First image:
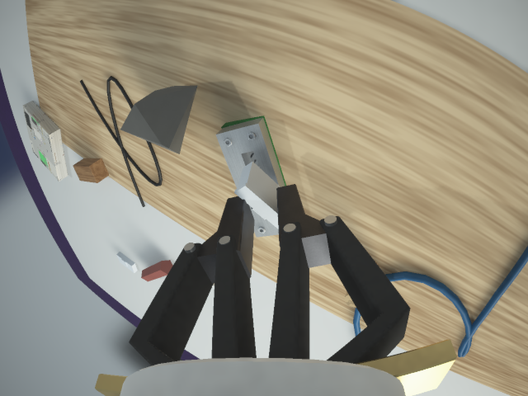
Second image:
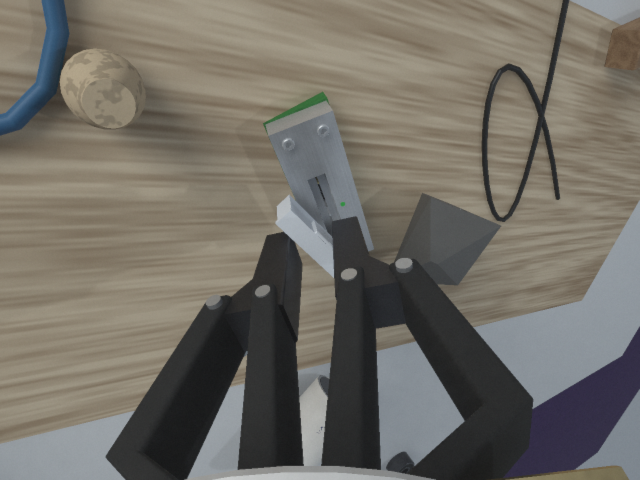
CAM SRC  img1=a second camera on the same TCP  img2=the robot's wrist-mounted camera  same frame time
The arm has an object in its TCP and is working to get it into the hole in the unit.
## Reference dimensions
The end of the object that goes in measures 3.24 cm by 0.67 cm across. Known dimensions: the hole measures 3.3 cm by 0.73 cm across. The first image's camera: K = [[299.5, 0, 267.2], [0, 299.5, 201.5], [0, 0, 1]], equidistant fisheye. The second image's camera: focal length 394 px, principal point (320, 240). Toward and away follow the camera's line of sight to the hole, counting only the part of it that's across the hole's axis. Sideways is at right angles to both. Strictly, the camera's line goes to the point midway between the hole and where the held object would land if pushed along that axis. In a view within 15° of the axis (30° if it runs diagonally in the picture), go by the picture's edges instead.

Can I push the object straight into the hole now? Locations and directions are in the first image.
Not yet. Tilt the object's rear end 9° to the left and 10° toward the viewer, pivoting on its leading end. Turn it 22° clockwise, as seen from its rear end. Shift the object 7.1 mm to the left and 5.5 mm away from the viewer. Then push it straight in.
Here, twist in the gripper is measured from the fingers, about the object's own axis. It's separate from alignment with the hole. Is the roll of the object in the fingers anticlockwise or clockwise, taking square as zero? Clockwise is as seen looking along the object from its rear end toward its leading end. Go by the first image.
anticlockwise
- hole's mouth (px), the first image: (257, 179)
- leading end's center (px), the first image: (269, 183)
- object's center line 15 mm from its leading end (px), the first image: (266, 204)
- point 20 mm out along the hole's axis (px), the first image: (247, 198)
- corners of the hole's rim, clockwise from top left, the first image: (241, 153), (253, 150), (272, 203), (260, 205)
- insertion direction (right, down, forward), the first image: [0.20, -0.53, 0.82]
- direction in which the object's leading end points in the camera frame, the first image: [0.12, -0.71, 0.70]
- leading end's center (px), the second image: (311, 227)
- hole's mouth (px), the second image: (328, 209)
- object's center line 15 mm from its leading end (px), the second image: (315, 243)
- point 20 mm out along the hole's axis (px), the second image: (339, 237)
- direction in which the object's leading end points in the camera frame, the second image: [-0.12, -0.42, 0.90]
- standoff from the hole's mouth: 8.0 mm
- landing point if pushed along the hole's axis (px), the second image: (307, 216)
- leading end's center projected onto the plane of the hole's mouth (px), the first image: (272, 176)
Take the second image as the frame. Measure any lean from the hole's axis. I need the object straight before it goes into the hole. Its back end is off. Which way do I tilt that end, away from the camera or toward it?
Away from the camera.
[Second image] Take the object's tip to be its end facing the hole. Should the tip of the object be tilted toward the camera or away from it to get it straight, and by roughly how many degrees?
Toward the camera, 13°
